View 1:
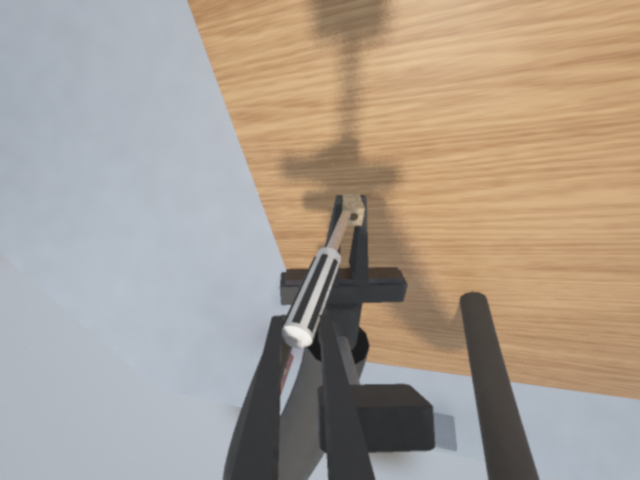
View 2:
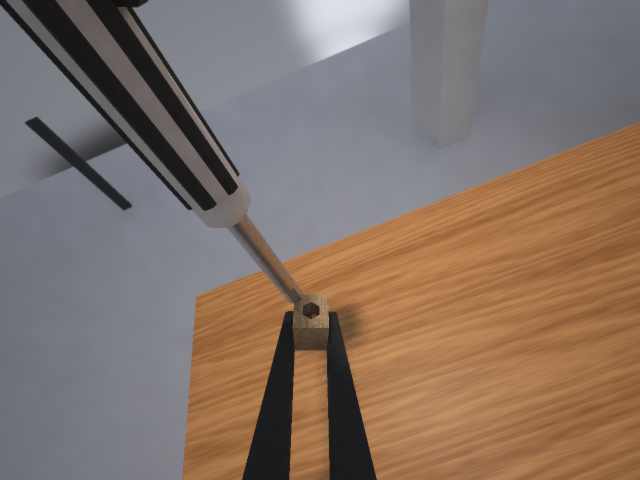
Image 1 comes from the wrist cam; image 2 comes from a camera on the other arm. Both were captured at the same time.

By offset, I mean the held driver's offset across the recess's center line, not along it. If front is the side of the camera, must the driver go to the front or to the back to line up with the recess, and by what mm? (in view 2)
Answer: To the front, 5.2 mm.

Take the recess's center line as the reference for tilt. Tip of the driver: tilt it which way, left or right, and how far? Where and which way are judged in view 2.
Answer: 20° to the left

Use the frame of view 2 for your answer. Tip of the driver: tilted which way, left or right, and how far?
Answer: 20° to the right

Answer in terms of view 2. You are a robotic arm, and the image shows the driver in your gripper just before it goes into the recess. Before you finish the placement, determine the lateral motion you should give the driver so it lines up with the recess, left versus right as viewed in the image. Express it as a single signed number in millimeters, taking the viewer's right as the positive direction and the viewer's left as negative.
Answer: +6.3 mm

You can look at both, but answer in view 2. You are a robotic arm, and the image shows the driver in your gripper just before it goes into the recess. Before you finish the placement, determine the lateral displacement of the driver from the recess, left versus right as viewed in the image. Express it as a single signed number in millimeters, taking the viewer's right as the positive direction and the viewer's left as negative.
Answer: -6.3 mm

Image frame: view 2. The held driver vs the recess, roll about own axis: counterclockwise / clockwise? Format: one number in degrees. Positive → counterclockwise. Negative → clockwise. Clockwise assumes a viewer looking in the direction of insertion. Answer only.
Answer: 0
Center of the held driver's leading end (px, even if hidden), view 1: [346, 213]
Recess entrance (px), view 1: [353, 217]
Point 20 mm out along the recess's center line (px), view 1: [358, 231]
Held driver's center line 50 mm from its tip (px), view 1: [329, 254]
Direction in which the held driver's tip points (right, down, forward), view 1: [0.29, -0.60, 0.75]
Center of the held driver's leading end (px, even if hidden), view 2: [295, 297]
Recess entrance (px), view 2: [311, 310]
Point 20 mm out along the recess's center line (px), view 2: [311, 283]
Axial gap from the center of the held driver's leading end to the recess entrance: 2.5 mm
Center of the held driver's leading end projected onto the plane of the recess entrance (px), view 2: [296, 300]
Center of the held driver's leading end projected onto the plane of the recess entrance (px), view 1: [346, 211]
